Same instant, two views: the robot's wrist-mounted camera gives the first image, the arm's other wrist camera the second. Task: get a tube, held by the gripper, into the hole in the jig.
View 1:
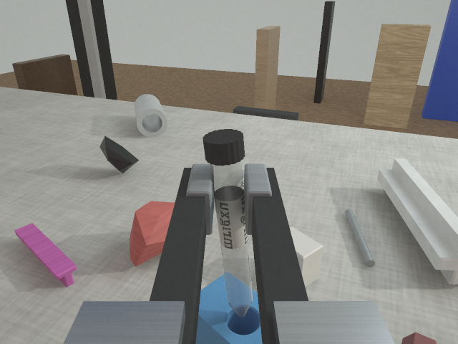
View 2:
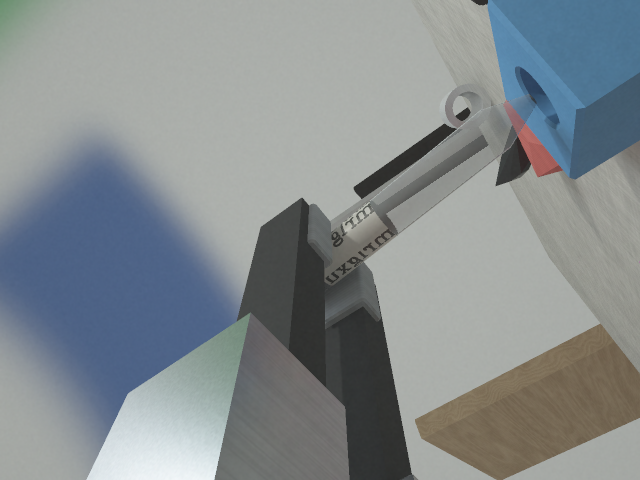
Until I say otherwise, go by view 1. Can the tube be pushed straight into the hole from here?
No. Tilt the tube's tail end 5° right, pivoting on its leading end. Shift the tube 1.9 mm toward the camera. Then guide it straight in.
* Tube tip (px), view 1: (241, 314)
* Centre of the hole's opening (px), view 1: (242, 319)
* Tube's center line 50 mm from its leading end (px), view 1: (231, 217)
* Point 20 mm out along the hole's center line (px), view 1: (243, 283)
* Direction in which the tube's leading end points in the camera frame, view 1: [0.09, 0.88, 0.46]
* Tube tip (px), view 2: (532, 98)
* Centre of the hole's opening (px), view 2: (536, 98)
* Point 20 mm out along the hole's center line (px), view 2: (452, 155)
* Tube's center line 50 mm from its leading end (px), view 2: (352, 242)
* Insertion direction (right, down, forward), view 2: [0.80, -0.54, -0.27]
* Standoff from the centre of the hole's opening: 0.3 mm
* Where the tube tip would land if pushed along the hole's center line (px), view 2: (534, 98)
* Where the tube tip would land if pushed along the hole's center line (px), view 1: (241, 315)
